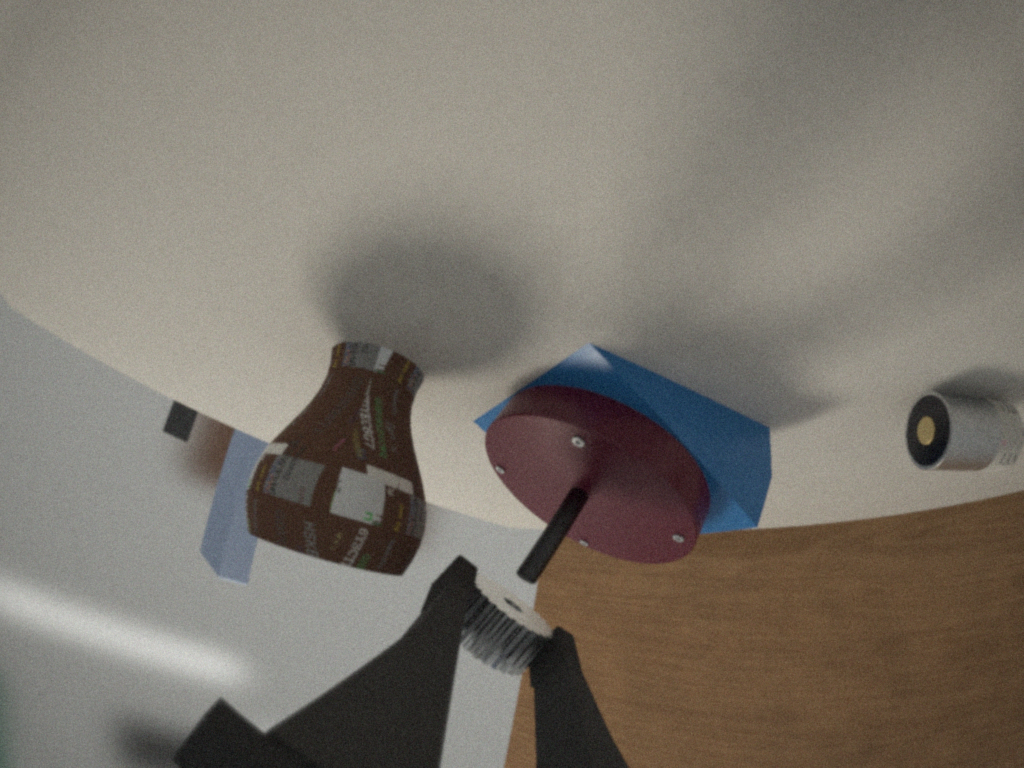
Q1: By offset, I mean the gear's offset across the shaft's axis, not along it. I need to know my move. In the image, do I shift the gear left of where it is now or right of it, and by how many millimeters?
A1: Left of it, 2.0 mm
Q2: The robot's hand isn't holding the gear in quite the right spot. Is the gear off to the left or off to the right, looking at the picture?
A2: It's off to the right.
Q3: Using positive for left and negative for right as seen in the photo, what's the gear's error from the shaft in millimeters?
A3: -2.0 mm
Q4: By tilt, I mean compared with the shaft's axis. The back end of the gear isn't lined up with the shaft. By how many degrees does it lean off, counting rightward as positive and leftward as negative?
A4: -5°
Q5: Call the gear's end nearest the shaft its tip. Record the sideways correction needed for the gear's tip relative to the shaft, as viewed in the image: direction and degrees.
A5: Left, 5°
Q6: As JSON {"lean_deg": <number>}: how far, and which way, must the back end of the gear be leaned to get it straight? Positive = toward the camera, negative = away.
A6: {"lean_deg": 20}
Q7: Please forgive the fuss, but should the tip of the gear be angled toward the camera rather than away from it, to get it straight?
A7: No
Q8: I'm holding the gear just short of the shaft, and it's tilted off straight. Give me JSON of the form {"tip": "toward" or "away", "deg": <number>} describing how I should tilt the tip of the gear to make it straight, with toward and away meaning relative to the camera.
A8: {"tip": "away", "deg": 20}
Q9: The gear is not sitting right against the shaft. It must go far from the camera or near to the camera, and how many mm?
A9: Near to the camera, by 10.5 mm.
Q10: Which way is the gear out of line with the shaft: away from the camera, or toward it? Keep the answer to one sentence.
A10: It is out of line away from the camera.
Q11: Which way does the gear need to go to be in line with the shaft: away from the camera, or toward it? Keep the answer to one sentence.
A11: It needs to go toward the camera.
